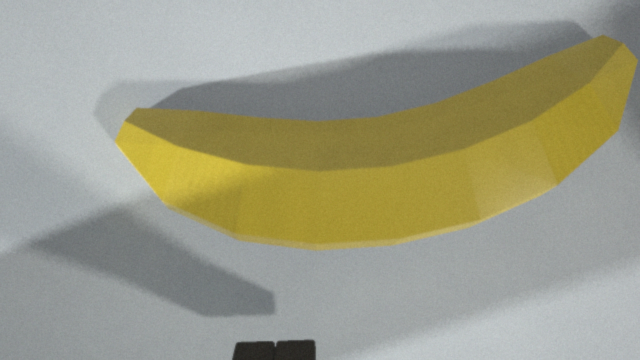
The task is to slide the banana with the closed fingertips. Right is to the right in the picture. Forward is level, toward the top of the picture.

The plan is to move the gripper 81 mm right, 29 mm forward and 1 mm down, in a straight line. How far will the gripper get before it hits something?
All the way

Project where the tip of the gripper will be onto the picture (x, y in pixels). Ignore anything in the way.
(616, 238)

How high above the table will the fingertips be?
11 mm
